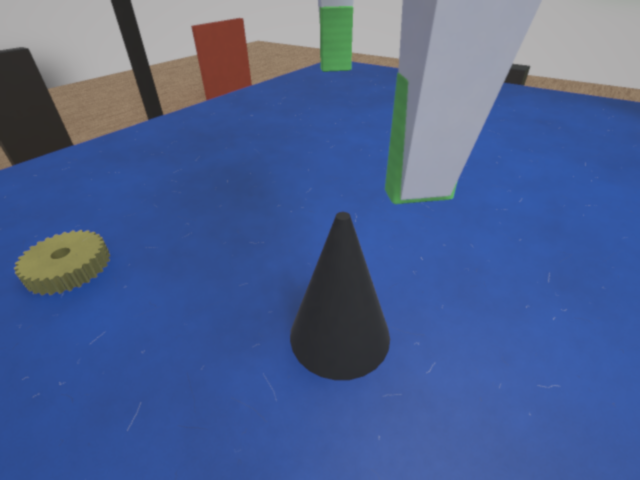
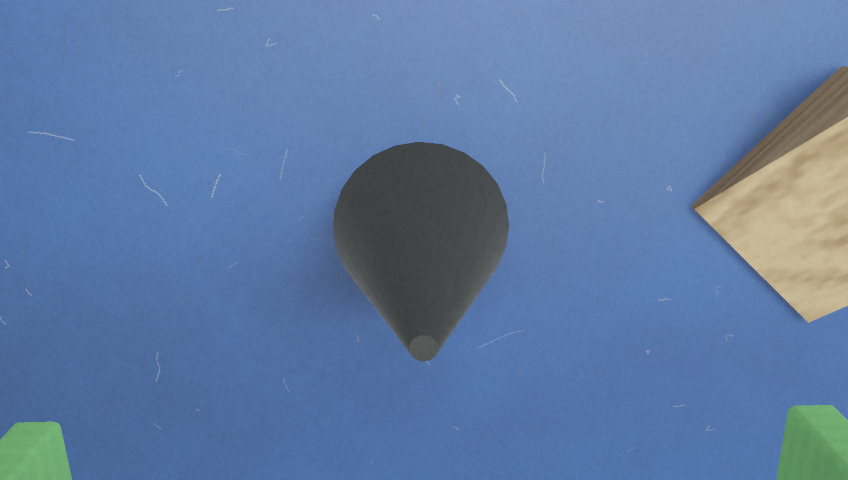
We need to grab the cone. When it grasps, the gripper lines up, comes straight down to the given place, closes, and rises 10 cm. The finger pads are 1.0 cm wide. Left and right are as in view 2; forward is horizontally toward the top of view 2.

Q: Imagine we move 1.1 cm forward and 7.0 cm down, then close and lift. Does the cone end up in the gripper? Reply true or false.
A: false
